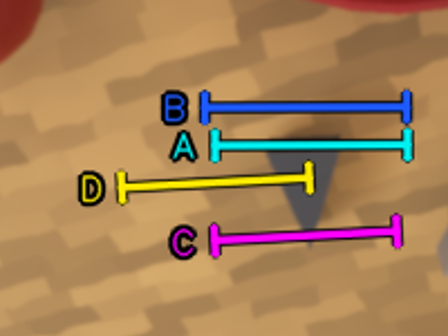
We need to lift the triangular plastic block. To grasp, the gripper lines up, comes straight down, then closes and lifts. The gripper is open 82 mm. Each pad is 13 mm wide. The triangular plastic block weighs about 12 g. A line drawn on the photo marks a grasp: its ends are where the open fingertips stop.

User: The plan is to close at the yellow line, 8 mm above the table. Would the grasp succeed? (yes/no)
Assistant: no
